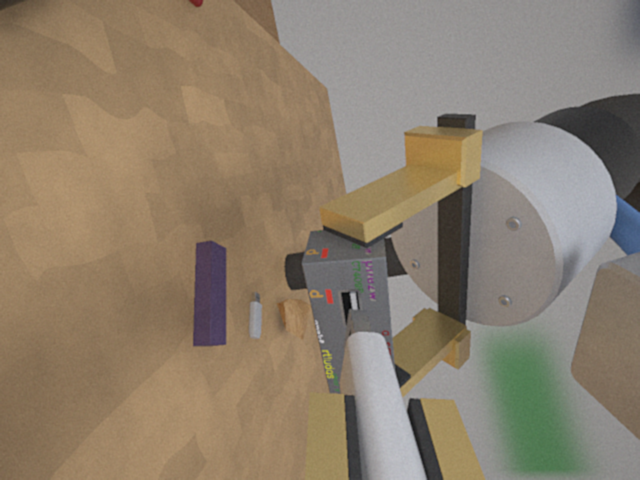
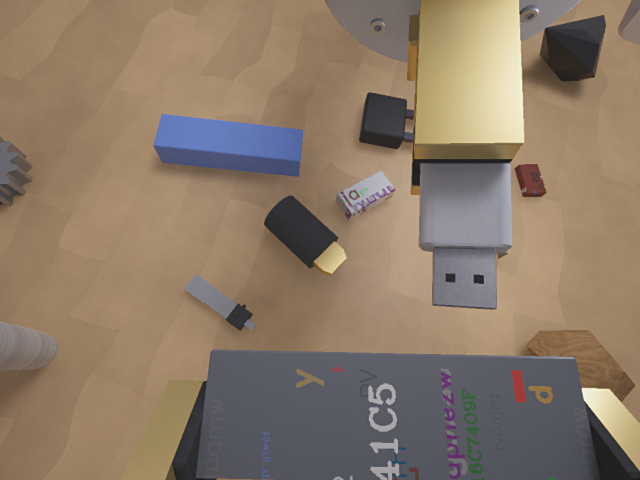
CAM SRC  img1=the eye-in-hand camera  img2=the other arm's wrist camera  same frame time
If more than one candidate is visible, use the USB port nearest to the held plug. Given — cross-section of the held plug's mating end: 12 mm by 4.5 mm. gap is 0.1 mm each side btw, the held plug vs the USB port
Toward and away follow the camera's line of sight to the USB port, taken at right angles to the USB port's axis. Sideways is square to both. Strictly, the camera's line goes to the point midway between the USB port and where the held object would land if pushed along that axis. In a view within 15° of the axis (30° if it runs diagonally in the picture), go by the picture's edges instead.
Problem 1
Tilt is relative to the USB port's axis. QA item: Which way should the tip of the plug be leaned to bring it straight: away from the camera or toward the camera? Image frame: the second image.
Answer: The tip should be leaned 7° toward the camera.

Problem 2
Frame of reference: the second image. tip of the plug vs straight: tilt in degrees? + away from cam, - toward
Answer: +7°

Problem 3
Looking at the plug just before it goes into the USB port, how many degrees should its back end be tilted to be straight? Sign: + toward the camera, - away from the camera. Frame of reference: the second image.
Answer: -7°

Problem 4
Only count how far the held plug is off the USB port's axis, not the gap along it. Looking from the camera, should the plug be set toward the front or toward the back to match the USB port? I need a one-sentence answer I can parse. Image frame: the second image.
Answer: It should be set toward the back.

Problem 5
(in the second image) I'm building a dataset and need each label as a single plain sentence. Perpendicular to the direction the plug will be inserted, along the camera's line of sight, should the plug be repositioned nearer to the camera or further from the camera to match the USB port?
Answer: It should be repositioned further from the camera.

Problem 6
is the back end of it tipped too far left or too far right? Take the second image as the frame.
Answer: right

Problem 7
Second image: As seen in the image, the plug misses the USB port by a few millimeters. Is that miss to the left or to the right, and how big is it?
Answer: To the right, 1.9 mm
